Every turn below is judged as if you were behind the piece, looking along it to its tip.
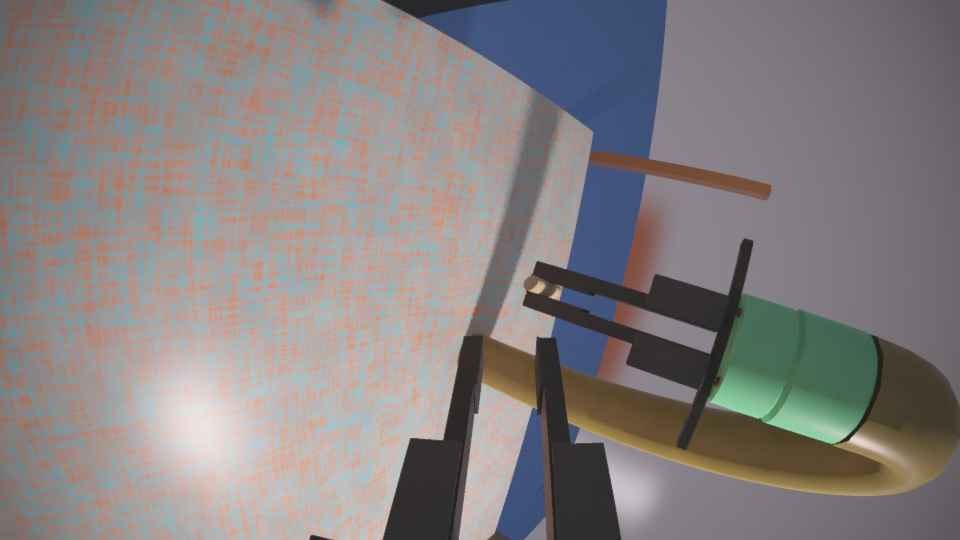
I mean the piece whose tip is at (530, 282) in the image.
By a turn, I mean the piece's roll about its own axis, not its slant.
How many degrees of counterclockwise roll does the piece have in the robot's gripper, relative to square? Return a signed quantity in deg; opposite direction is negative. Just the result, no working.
28
